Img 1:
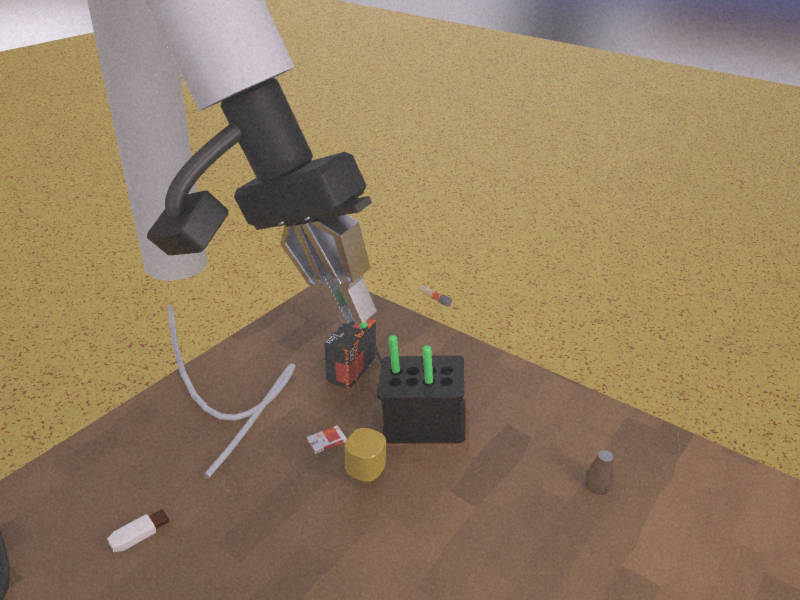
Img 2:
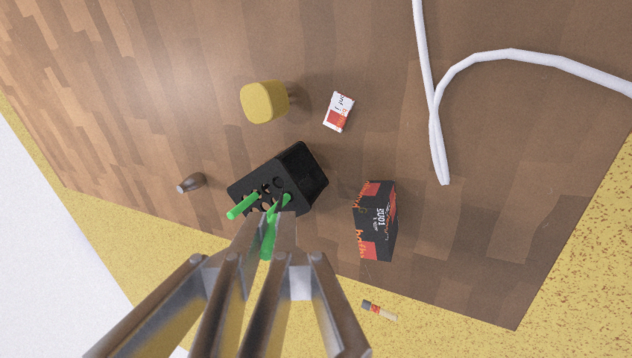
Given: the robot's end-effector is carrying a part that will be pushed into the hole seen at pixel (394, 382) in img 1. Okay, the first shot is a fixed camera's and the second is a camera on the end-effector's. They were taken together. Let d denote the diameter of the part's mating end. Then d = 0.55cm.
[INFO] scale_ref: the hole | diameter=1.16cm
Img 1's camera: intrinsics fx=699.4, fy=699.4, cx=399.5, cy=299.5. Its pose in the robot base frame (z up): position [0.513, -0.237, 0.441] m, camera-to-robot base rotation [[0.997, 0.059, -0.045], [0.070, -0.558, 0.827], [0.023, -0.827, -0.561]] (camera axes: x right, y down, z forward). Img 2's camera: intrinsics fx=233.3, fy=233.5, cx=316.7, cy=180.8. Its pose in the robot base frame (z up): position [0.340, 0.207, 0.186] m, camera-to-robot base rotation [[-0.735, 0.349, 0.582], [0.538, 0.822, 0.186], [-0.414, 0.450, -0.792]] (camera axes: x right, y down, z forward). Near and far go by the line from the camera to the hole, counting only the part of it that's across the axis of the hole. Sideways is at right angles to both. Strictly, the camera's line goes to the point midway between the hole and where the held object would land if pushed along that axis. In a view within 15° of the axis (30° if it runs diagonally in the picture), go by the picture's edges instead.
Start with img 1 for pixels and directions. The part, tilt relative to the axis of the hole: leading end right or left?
Right
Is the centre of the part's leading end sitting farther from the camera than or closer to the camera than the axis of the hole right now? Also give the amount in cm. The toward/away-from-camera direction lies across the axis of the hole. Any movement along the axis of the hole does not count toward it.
0.6 cm farther
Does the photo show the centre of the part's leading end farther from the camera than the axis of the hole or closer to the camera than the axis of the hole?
Farther
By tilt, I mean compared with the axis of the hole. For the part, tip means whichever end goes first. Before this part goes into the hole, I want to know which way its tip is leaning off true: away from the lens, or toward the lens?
Toward the lens
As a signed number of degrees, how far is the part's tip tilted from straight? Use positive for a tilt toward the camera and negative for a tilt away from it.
+12°
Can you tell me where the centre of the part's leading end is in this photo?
[388, 375]
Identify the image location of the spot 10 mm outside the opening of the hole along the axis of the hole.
[393, 373]
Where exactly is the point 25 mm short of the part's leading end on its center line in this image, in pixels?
[376, 351]
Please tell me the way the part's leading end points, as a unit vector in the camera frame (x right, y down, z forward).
[0.39, 0.85, 0.35]
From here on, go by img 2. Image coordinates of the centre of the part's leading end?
[284, 186]
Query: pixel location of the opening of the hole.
[278, 182]
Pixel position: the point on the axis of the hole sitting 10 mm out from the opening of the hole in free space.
[272, 187]
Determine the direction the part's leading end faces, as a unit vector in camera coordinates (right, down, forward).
[-0.03, -0.38, 0.92]
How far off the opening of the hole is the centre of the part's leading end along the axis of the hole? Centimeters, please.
0.3 cm
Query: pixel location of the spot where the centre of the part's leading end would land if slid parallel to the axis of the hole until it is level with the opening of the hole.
[286, 184]
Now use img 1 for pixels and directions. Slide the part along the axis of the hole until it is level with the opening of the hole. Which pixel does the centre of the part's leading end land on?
[388, 378]
